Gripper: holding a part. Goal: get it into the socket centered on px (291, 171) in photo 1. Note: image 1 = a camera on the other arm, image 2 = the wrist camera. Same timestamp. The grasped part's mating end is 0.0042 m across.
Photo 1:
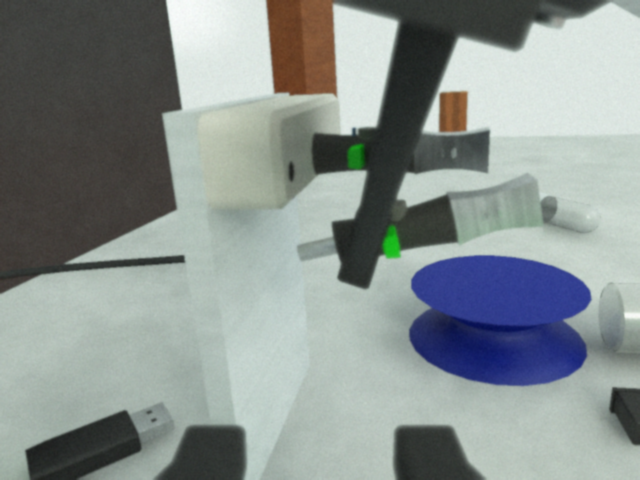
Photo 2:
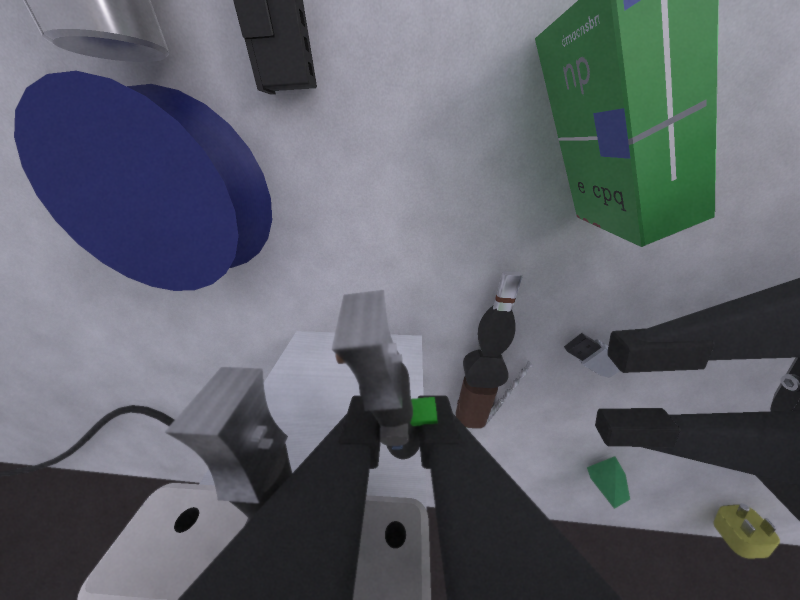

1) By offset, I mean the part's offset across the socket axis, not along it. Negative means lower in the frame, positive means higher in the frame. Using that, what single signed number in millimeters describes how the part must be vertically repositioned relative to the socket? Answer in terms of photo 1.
+19 mm

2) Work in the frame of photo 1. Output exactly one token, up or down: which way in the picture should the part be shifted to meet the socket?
up

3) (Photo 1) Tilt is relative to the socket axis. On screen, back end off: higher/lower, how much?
Higher, 14°

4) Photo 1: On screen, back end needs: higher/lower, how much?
Lower, 14°

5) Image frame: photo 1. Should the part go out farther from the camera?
No

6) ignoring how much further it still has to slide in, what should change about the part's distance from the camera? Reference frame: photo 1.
make it closer

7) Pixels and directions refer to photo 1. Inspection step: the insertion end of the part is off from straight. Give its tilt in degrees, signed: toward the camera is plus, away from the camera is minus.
5°

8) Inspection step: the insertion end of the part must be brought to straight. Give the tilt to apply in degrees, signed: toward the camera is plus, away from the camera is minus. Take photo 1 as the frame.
-5°

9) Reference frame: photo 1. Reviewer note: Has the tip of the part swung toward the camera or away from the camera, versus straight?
The tip has swung 5° toward the camera.
